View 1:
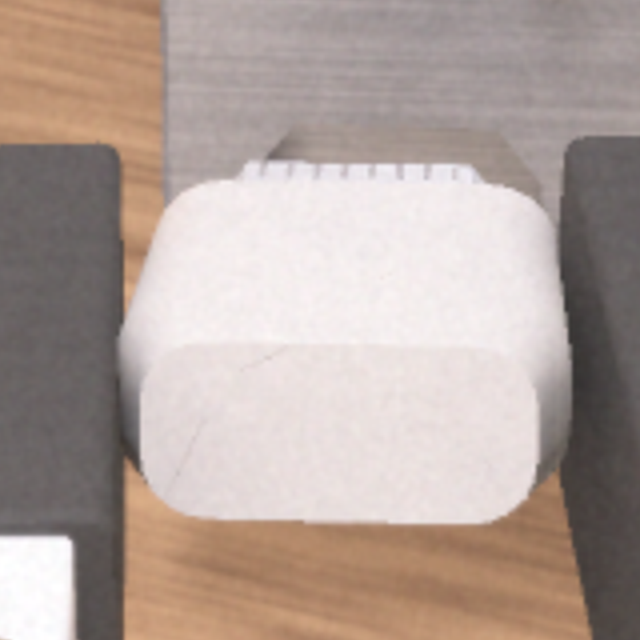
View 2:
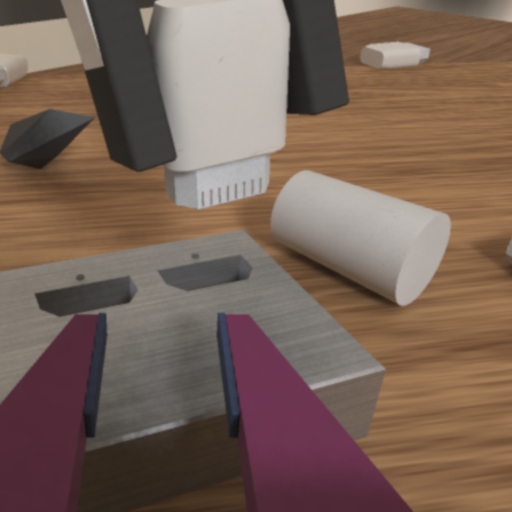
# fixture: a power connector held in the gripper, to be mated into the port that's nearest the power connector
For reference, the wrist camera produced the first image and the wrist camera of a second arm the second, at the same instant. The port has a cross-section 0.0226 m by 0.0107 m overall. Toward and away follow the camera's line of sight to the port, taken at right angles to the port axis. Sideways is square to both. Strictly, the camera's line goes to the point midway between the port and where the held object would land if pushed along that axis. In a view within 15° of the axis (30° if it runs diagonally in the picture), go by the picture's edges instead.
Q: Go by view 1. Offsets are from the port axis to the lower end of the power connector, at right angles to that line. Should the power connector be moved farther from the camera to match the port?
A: Yes

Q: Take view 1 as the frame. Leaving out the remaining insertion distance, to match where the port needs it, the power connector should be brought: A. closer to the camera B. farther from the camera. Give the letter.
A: B

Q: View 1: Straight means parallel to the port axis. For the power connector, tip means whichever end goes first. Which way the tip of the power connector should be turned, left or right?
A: It should be turned to the right.

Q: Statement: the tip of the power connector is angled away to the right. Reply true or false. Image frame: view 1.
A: false
